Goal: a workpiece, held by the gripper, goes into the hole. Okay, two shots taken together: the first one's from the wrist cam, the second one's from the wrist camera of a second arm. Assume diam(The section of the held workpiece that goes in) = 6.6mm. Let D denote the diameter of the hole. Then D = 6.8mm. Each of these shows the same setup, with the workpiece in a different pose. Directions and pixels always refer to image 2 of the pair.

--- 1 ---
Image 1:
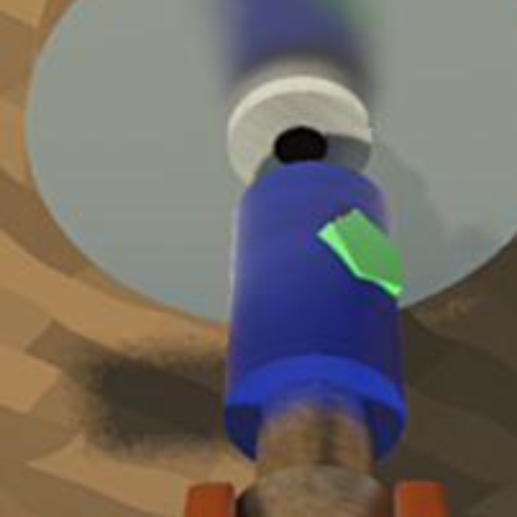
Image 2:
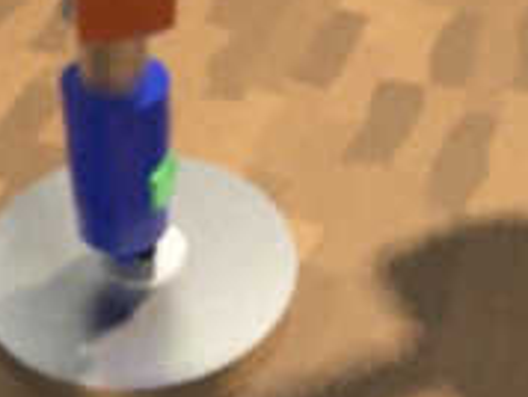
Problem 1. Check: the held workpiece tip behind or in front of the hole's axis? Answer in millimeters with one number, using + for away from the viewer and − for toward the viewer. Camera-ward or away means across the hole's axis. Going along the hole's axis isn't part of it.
-2.3
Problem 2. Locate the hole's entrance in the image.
[142, 248]
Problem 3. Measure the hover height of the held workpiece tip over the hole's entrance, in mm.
0.8 mm

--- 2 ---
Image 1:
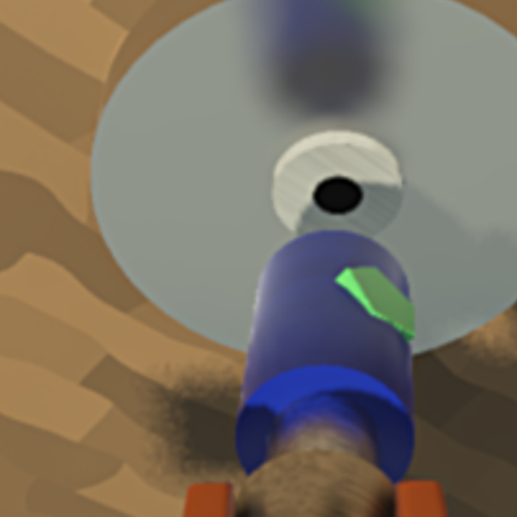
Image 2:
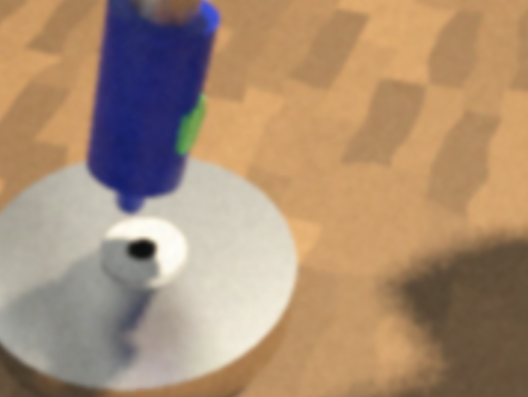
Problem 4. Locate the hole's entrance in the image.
[142, 248]
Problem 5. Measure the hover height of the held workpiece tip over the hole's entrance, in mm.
11.8 mm

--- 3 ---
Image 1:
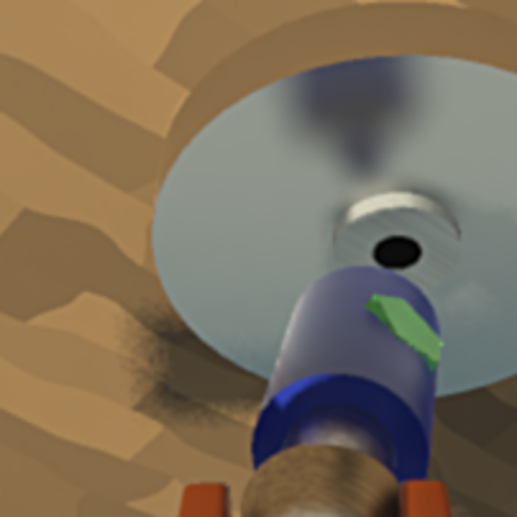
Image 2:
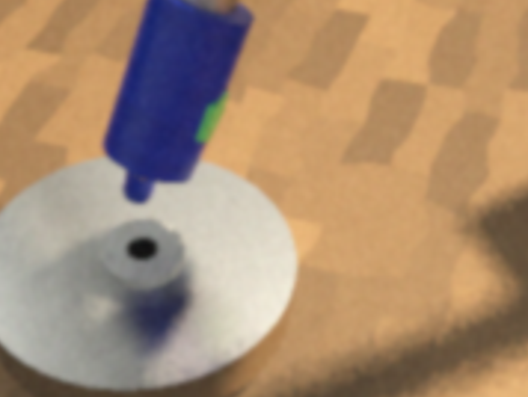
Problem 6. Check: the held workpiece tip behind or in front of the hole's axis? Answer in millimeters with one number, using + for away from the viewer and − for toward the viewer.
3.9
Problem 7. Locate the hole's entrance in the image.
[142, 248]
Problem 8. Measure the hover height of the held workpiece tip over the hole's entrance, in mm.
10.5 mm

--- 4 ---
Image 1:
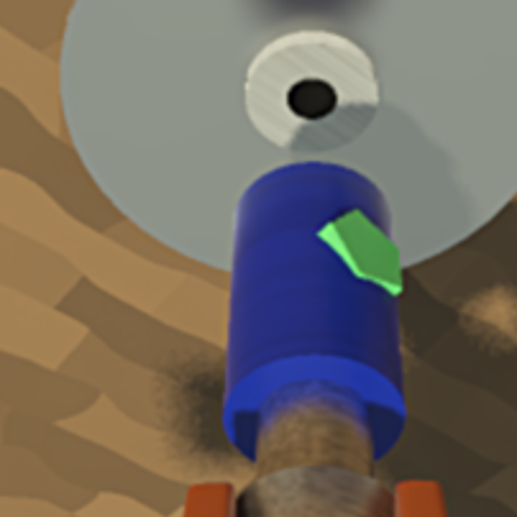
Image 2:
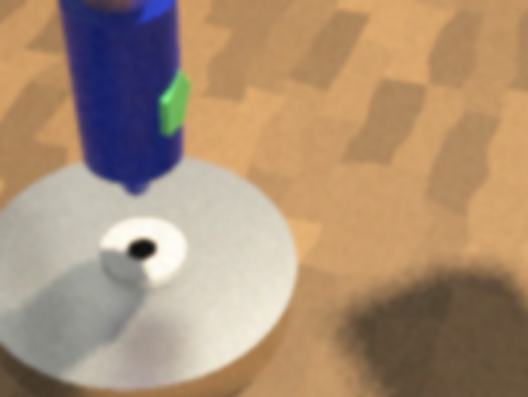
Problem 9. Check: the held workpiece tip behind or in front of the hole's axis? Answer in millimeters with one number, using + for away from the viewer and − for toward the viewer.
0.0
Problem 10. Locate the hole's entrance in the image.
[142, 248]
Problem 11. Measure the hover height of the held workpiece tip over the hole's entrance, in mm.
16.6 mm

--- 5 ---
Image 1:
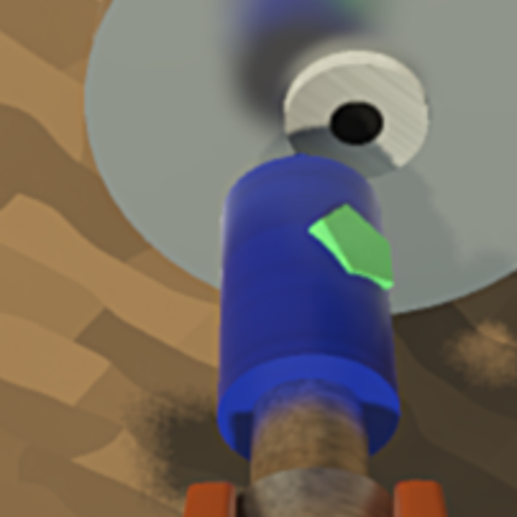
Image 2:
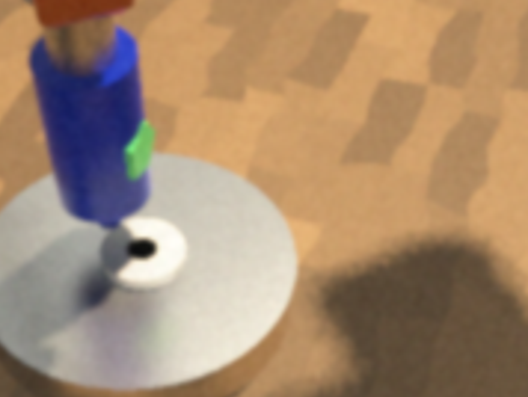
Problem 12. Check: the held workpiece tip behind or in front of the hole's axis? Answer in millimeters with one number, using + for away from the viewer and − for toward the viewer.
5.9
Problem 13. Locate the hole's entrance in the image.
[142, 248]
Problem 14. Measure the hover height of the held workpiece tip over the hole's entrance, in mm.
3.0 mm
